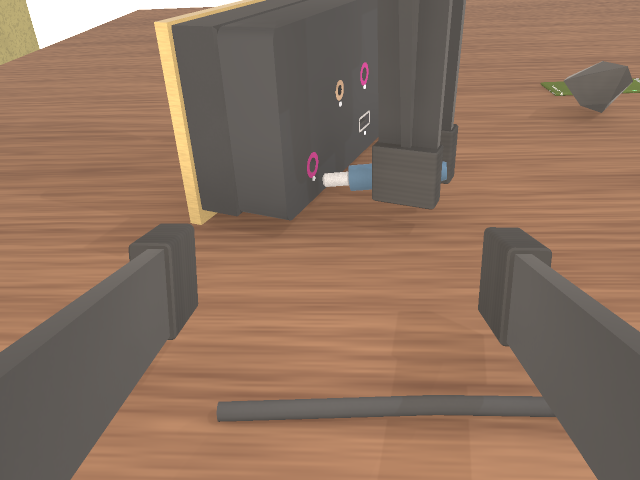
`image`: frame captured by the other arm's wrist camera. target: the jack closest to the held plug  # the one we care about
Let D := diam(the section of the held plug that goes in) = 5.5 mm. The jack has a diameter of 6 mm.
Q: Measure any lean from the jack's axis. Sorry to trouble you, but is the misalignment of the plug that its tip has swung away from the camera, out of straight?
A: No
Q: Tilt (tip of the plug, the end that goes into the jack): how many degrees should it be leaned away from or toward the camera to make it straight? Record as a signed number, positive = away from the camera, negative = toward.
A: 13°
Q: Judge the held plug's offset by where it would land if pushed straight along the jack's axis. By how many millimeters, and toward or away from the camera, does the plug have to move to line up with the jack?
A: 6.1 mm toward the camera.
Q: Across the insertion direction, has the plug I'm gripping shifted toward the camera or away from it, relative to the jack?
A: It has shifted away from the camera.
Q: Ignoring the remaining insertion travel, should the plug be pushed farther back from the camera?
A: No.
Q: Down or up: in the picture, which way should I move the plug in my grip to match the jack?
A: up
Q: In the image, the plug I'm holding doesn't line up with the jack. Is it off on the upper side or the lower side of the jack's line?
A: lower
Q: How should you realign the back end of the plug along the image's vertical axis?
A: Tilt it down
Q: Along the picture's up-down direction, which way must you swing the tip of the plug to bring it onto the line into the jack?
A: Upward
